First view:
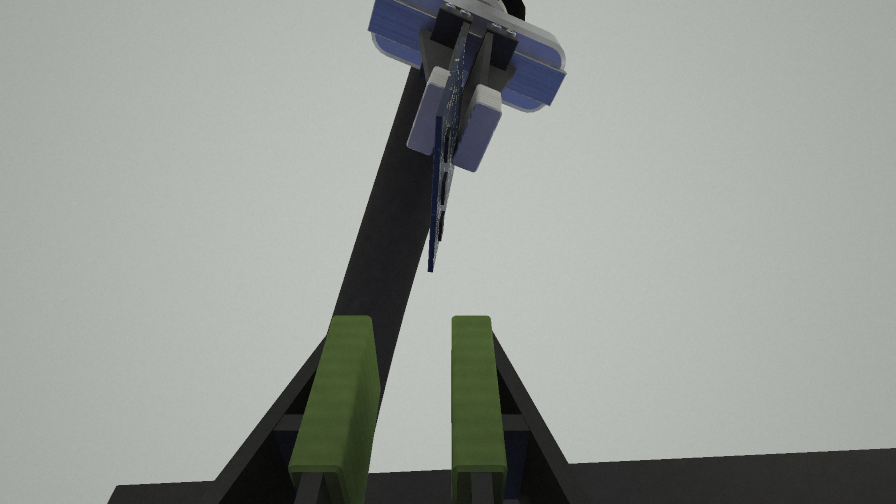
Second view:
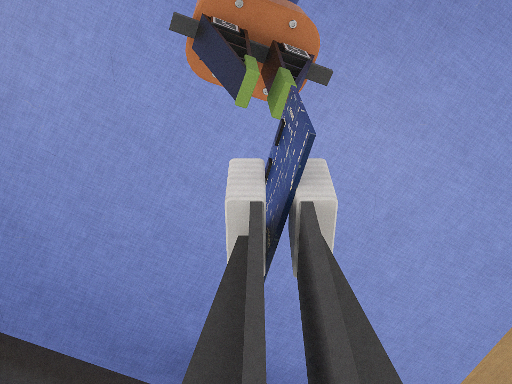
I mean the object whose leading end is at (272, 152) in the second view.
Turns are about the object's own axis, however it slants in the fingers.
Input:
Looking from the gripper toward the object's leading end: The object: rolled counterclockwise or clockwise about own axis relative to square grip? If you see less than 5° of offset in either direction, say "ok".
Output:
clockwise
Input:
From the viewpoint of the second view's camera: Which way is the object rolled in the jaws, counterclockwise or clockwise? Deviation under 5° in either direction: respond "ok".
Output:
clockwise
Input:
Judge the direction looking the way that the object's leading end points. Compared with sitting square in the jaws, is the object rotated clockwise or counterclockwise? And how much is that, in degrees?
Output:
clockwise, 16.1°
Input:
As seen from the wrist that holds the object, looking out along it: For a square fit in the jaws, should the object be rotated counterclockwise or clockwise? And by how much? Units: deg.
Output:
counterclockwise, 16.1°
